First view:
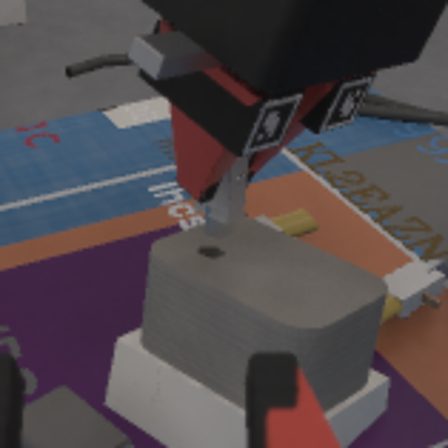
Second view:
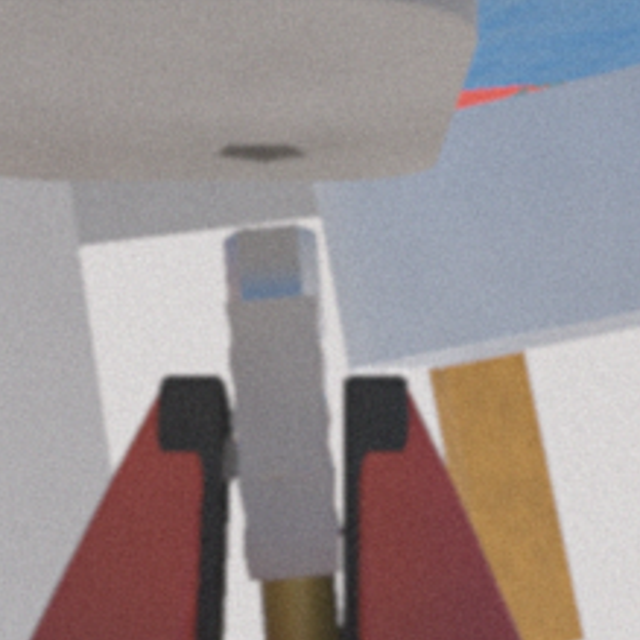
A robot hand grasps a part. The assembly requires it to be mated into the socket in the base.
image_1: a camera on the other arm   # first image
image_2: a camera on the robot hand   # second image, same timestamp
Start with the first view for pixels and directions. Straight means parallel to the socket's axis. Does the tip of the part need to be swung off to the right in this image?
No.
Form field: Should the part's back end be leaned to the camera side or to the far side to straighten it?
The back end should be leaned 4.2° to the far side.
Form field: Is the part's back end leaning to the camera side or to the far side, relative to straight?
The back end leans 4.2° to the camera side.
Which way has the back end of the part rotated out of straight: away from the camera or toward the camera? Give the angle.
Toward the camera, 4.2°
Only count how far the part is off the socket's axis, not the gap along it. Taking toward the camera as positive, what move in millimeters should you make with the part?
-2 mm
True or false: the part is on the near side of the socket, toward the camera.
True
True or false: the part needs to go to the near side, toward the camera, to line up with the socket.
False
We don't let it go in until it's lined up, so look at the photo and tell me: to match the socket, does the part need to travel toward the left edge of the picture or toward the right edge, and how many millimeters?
Toward the left edge, 1 mm
